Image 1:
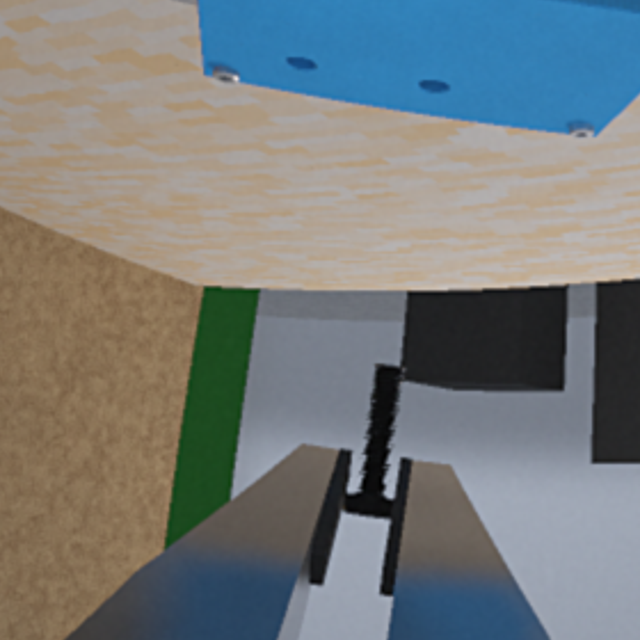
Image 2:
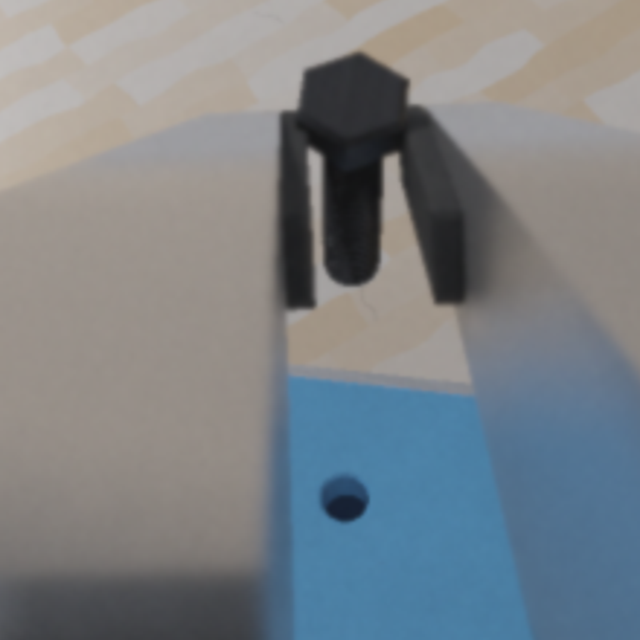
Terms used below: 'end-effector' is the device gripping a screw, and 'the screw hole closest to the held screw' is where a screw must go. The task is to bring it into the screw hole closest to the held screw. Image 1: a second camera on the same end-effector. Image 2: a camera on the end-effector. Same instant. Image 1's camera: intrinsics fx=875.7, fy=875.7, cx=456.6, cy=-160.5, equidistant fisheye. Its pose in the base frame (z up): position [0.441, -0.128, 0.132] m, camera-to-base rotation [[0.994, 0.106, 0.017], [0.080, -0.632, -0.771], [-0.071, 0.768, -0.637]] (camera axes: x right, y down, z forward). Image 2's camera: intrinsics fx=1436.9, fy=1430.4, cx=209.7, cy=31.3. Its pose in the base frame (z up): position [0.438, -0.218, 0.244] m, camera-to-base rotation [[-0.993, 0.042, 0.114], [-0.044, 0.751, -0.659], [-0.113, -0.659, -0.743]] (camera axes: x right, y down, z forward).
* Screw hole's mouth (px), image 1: (433, 86)
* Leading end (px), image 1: (389, 366)
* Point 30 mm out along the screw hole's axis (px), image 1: (420, 224)
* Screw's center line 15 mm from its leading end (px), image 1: (378, 442)
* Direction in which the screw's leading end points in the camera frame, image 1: [0.11, -0.73, 0.67]
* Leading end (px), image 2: (351, 263)
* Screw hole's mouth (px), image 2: (345, 498)
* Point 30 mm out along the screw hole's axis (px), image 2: (334, 392)
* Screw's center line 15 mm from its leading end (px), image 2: (352, 184)
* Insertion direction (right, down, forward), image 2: [0.11, 0.66, 0.74]
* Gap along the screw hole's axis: 59 mm
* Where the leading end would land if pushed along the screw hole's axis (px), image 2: (369, 501)
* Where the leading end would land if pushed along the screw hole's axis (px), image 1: (418, 84)
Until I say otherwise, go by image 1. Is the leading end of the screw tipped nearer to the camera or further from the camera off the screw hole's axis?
Further
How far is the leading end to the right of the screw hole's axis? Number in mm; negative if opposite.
-3
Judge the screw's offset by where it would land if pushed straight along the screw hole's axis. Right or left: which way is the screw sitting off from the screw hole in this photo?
left
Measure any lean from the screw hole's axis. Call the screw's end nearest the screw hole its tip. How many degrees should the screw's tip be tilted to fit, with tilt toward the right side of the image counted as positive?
-2°
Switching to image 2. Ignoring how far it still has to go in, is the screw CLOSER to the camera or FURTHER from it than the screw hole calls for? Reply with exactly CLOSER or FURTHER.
CLOSER
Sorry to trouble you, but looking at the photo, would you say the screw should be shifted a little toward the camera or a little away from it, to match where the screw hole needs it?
away
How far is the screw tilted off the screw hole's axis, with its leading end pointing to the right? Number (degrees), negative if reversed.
-2
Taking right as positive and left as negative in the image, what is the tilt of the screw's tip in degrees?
-2°
